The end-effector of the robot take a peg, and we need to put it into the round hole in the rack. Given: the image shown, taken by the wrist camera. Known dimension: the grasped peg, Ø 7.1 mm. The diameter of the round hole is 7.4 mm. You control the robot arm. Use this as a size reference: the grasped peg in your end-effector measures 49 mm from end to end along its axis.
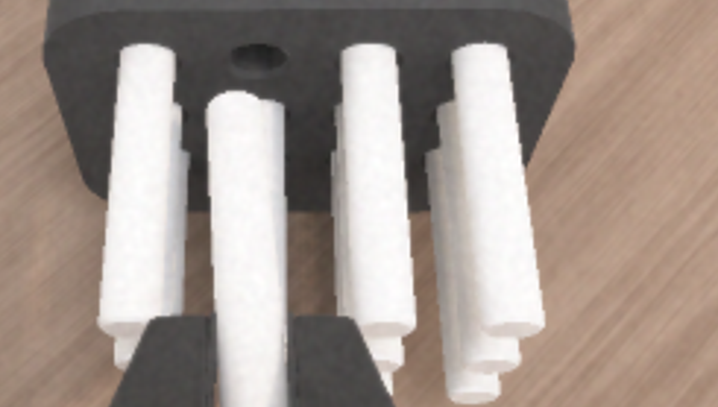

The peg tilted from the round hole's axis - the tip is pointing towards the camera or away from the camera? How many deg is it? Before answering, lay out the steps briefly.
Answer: If it were straight, the peg would be seen about 61° from end-on
It's seen about 48° from end-on
Its rear end leans 61 - 48 = 13° towards the camera, so its tip points away from the camera
Answer: Away, 13°
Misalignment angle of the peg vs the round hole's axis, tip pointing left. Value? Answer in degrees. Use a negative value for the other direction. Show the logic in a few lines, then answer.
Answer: Tip at (234, 108)
30 mm back along its center line: (248, 314)
If it were straight, that would be at (230, 342)
The difference has a component of 17.6 px right
At about 9.11 px/mm, that's 17.6 / 9.11 = 1.9 mm
Its rear end leans asin(1.9 / 30) = 4° that way, so its tip points left
Answer: 4
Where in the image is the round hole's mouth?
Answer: (257, 62)
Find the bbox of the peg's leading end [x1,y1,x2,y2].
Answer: [210, 91, 258, 124]
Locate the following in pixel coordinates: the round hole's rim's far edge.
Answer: (257, 76)
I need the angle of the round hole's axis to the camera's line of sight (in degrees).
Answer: 59°
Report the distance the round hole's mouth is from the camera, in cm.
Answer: 14.4 cm
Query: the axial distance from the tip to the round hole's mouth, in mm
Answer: 6.9 mm
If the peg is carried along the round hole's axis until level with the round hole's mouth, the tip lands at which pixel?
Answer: (235, 61)
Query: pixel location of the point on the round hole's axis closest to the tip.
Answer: (257, 108)
